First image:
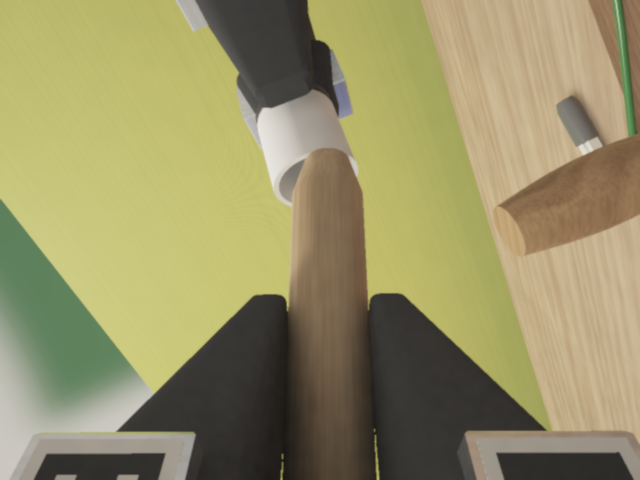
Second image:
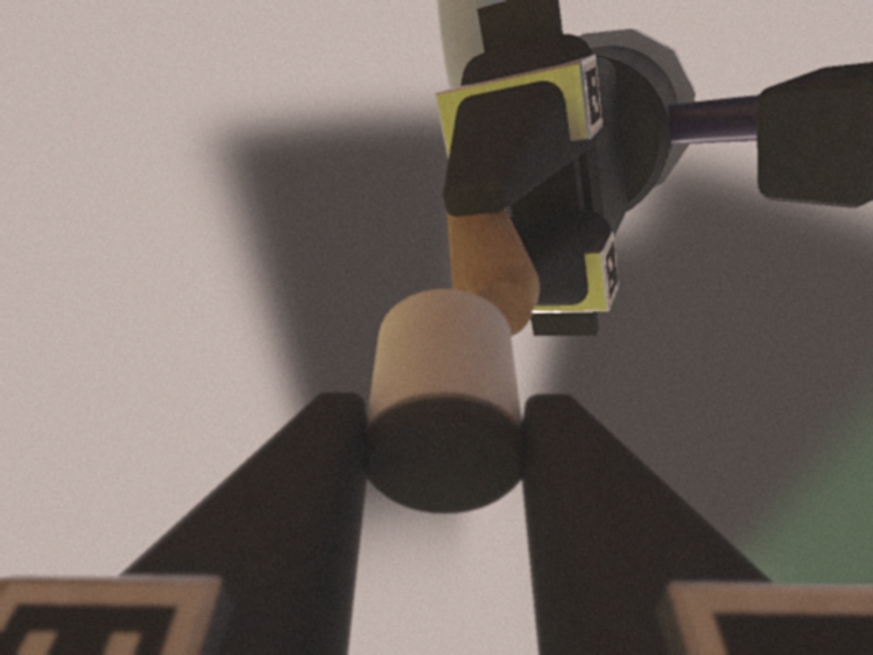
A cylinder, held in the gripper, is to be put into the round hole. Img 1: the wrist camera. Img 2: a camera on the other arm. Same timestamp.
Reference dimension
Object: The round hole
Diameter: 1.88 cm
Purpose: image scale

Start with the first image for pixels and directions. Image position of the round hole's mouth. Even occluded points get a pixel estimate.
(316, 181)
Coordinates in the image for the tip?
(327, 161)
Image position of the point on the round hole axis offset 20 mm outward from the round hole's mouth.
(339, 249)
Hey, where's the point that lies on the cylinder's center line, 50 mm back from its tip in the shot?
(328, 400)
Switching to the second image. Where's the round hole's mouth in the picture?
(444, 342)
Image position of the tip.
(501, 311)
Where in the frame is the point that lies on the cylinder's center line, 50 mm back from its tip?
(479, 229)
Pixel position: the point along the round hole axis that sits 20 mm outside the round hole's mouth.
(445, 271)
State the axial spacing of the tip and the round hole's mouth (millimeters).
2.9 mm
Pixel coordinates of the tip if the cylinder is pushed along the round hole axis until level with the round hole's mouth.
(503, 322)
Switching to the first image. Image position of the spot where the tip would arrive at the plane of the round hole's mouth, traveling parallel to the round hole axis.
(324, 152)
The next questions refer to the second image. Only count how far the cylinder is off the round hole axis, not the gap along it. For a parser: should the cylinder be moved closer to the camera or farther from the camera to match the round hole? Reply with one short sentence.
It should be moved farther from the camera.
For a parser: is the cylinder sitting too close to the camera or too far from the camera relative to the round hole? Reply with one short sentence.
It is too close to the camera.
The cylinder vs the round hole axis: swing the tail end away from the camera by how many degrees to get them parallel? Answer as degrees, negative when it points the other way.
-16
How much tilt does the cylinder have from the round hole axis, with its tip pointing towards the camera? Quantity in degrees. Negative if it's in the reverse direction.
16
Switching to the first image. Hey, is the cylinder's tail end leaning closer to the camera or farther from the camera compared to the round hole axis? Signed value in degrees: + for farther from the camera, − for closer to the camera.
2
